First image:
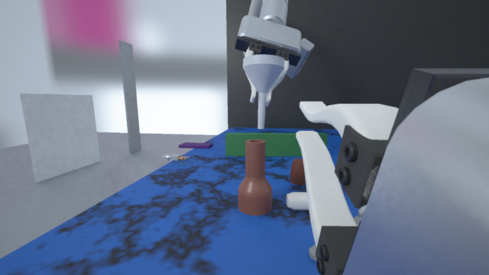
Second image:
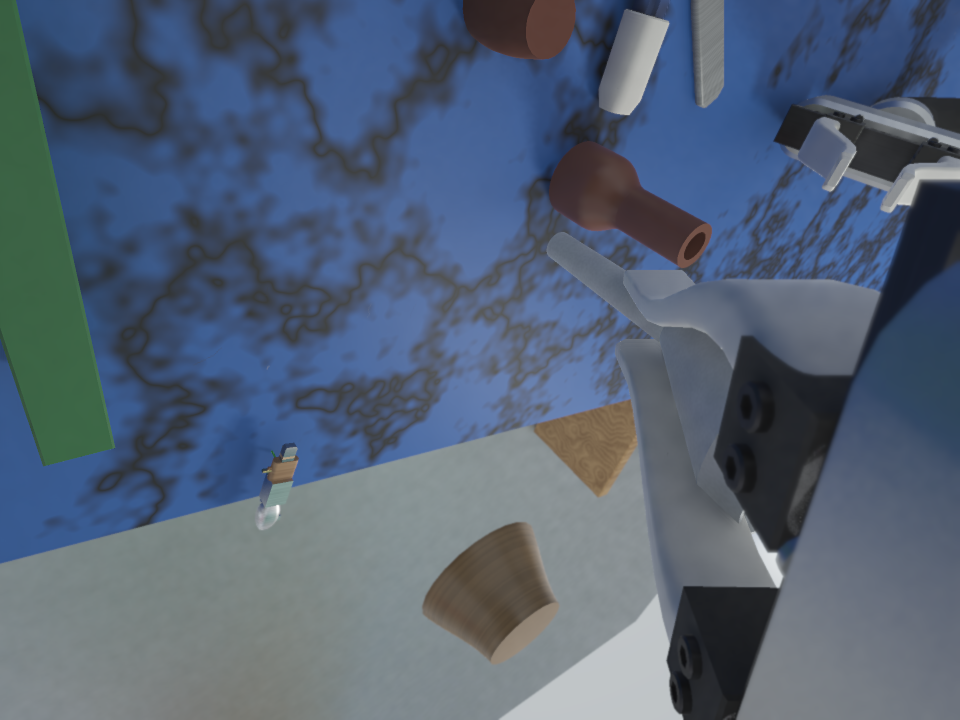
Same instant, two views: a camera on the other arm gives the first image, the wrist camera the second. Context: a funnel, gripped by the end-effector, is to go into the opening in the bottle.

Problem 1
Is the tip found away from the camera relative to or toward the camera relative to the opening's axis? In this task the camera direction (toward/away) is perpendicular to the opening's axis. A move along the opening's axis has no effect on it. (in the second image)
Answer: toward
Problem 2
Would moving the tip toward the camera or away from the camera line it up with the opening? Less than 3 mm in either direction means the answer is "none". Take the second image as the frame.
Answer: away
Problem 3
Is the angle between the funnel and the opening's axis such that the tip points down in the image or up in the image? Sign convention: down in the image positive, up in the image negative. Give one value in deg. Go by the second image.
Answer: 0
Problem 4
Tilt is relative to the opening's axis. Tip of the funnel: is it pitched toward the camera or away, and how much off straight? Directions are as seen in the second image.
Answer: Away, 4°
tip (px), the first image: (260, 128)
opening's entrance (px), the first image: (255, 141)
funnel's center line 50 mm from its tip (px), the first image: (262, 89)
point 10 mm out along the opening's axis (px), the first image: (255, 130)
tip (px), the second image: (557, 245)
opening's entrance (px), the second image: (694, 246)
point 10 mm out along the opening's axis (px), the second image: (716, 258)
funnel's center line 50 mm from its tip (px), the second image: (691, 338)
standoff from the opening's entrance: 1.2 mm
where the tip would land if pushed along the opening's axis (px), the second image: (555, 243)
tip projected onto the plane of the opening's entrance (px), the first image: (260, 129)
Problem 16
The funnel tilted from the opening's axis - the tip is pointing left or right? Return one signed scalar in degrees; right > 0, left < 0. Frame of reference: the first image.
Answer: -2
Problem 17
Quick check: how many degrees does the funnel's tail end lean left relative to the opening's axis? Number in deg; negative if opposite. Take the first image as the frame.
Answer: -2
